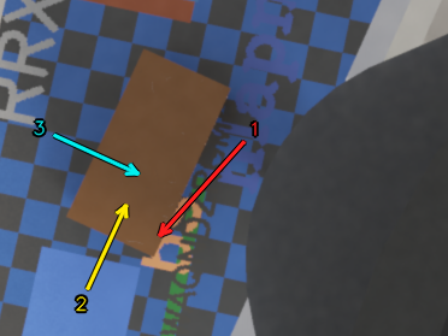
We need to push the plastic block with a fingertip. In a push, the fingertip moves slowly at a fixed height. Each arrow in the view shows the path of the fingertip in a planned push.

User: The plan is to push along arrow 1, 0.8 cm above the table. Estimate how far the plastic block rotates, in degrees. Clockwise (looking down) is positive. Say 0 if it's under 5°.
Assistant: 11
